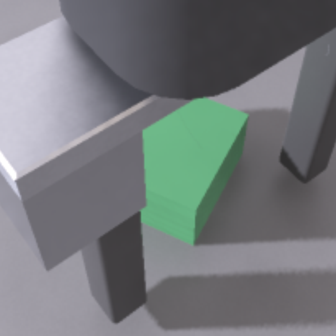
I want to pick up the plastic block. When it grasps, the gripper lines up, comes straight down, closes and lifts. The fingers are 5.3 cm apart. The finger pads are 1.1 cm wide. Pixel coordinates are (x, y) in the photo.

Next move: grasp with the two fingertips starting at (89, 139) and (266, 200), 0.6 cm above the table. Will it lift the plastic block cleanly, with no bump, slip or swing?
Yes
